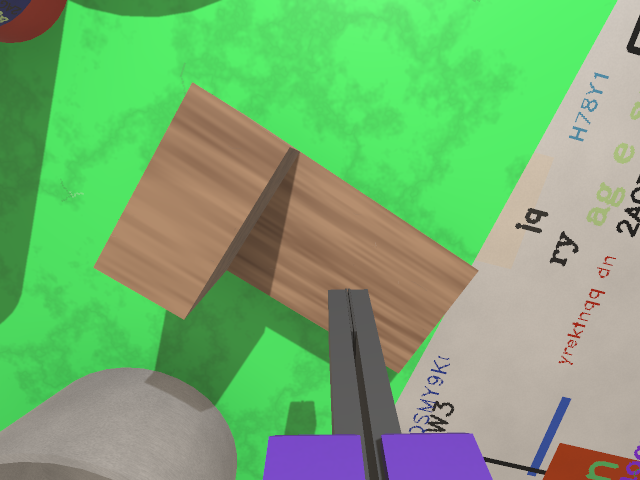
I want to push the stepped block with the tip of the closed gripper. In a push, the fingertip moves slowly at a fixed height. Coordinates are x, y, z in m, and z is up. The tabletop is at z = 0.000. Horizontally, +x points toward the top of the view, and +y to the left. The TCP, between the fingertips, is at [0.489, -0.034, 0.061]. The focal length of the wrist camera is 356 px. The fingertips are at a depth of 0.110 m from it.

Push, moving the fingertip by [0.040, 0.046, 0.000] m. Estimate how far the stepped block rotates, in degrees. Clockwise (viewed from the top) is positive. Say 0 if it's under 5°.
0

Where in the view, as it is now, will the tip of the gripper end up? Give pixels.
[188, 182]

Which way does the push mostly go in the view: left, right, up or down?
left

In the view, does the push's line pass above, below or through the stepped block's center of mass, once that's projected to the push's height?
Through it

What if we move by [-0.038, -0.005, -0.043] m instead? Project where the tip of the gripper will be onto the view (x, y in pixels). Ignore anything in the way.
[349, 351]

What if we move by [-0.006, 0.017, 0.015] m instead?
[287, 354]

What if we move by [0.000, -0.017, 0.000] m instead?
[401, 312]

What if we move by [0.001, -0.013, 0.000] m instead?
[388, 308]
